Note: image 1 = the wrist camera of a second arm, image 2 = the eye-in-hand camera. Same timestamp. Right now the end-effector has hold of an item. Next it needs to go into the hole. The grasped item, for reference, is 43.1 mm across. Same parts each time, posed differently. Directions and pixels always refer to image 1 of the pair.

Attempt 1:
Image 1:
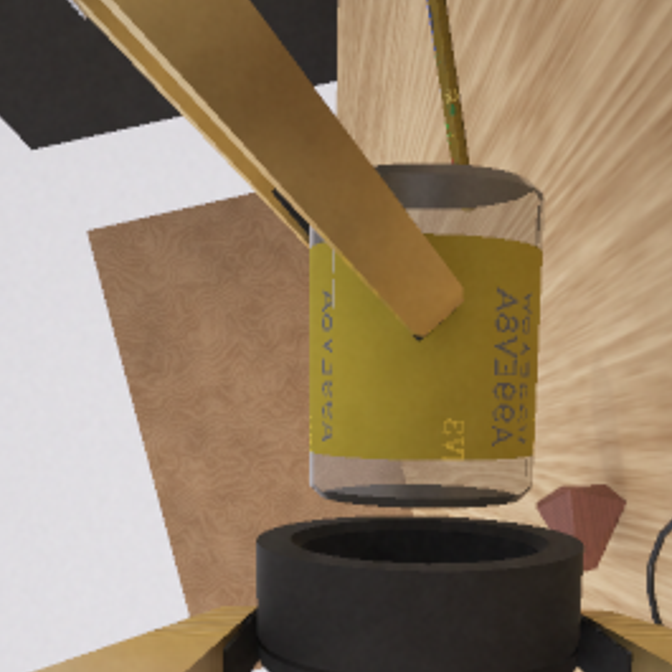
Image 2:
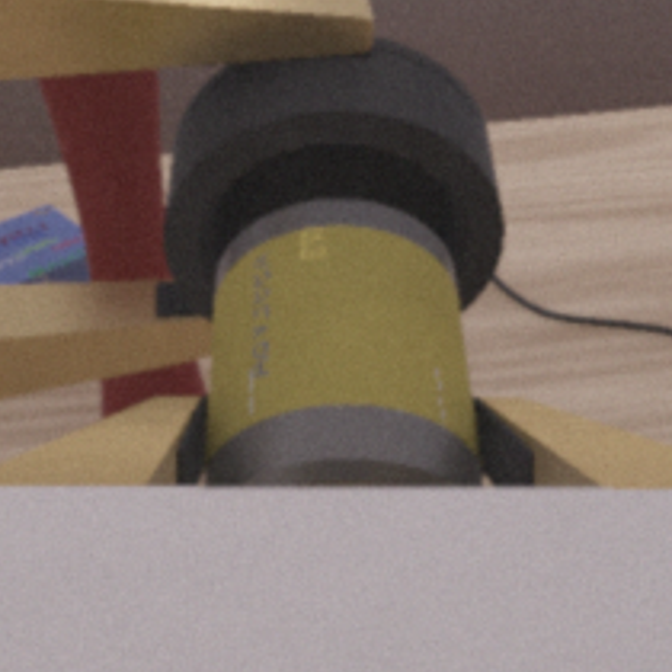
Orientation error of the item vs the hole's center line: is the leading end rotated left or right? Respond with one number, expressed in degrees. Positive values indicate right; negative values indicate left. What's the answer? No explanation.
0
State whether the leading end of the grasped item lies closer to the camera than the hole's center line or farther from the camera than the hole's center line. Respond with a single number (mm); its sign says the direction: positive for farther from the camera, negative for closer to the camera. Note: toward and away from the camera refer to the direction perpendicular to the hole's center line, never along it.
0.0
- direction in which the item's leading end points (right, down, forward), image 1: [-0.01, 0.98, 0.18]
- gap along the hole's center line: 8.6 mm

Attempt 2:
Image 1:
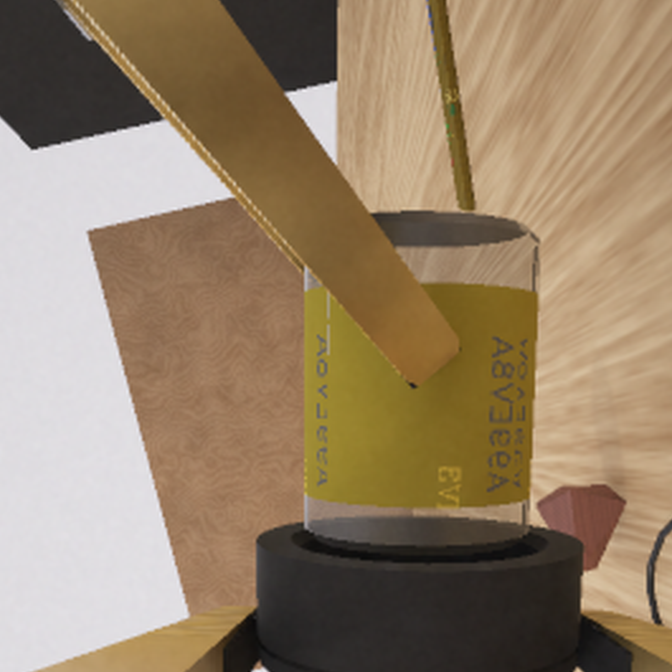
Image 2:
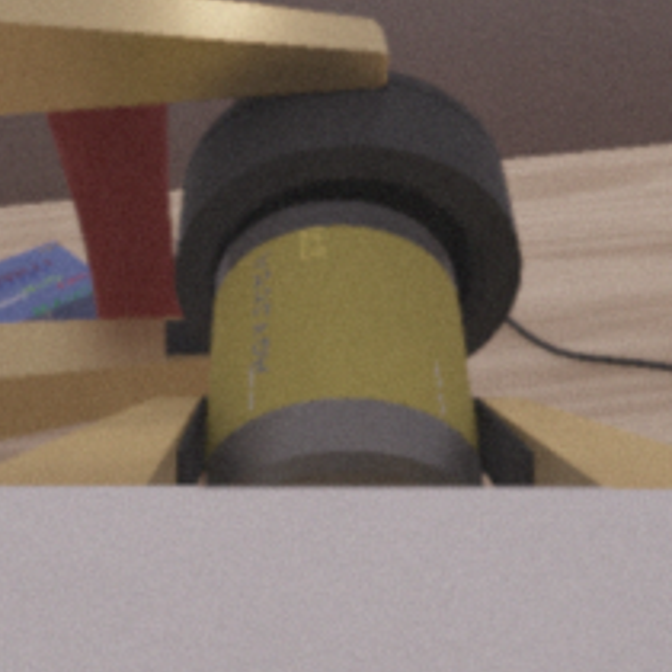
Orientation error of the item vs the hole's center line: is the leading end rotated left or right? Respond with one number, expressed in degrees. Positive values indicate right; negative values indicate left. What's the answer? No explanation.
0
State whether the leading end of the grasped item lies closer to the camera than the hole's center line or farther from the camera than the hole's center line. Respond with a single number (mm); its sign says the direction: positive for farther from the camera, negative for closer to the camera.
-2.4
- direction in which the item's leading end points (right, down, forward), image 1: [-0.01, 0.98, 0.18]
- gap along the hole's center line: 0.8 mm

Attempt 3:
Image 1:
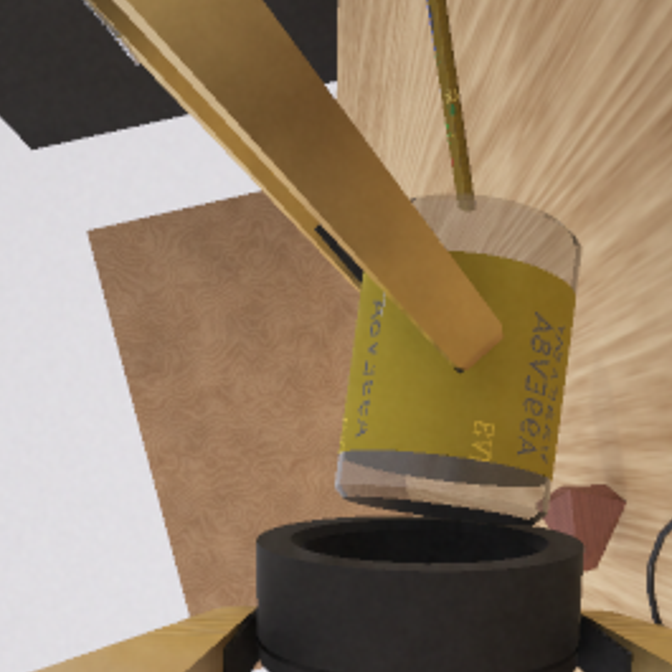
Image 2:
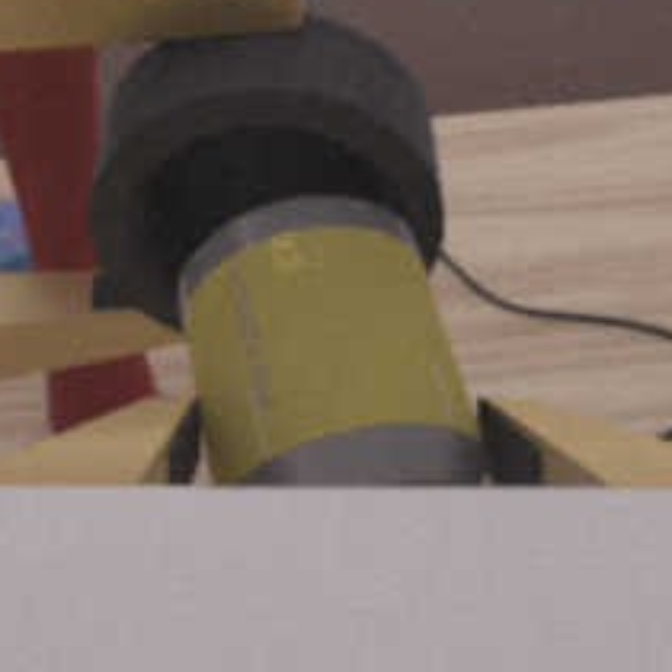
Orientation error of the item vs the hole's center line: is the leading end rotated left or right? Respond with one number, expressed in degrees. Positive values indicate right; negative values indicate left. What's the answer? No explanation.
-6
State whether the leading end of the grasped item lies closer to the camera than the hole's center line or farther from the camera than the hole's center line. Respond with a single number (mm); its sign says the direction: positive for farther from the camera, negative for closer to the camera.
5.5
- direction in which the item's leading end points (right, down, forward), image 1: [-0.13, 0.99, -0.02]
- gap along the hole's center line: 4.7 mm
